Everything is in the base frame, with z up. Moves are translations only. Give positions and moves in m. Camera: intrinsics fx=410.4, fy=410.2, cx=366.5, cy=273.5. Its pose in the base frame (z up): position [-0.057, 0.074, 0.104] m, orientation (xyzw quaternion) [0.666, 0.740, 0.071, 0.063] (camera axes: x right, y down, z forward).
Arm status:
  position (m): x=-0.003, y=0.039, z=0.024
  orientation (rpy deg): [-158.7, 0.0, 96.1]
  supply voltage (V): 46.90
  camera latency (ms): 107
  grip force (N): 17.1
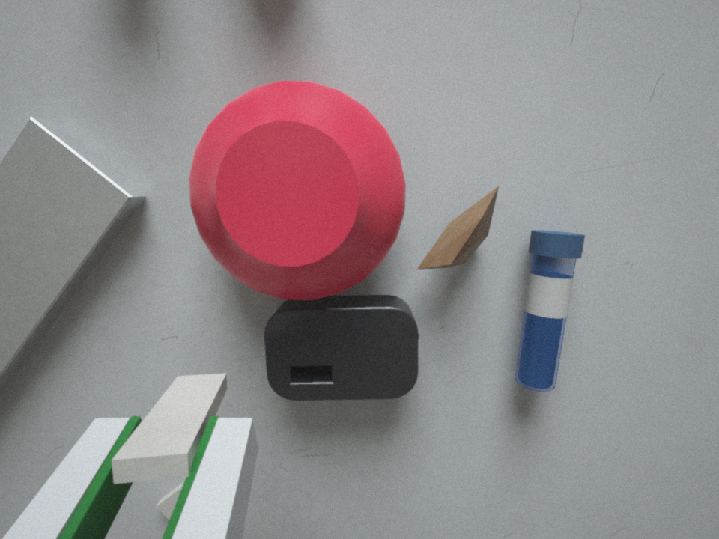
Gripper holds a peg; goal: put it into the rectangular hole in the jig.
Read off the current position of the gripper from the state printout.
x=-0.003, y=0.039, z=0.024
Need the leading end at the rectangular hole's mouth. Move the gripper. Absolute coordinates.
x=0.003, y=0.066, z=0.001
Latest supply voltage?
46.90 V
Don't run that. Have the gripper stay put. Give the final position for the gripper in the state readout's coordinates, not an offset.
x=-0.003, y=0.039, z=0.024
